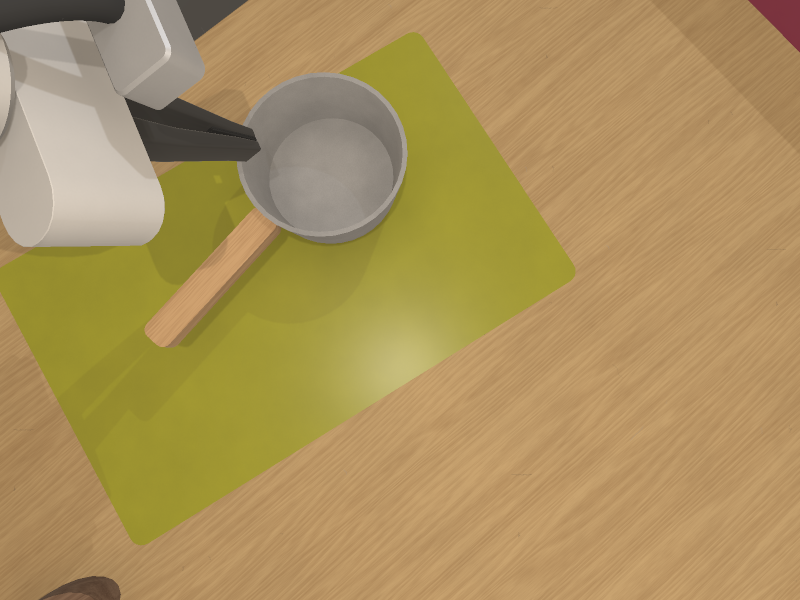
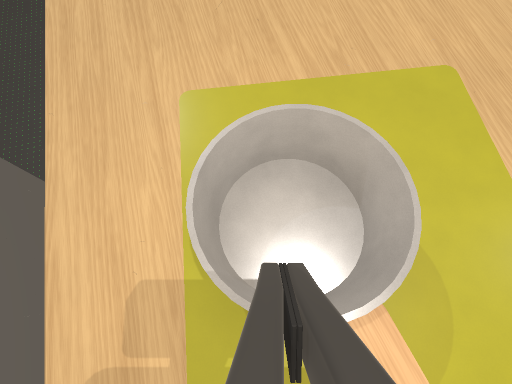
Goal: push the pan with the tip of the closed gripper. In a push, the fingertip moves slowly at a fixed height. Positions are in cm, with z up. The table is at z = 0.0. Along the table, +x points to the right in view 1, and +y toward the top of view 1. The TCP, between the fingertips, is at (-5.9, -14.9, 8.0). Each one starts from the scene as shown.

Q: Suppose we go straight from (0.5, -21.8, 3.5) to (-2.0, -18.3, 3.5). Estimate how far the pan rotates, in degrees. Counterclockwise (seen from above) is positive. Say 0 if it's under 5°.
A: -14

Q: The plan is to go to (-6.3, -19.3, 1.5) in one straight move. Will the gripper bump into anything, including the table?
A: Yes.

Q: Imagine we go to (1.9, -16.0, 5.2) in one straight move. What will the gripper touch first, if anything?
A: Nothing
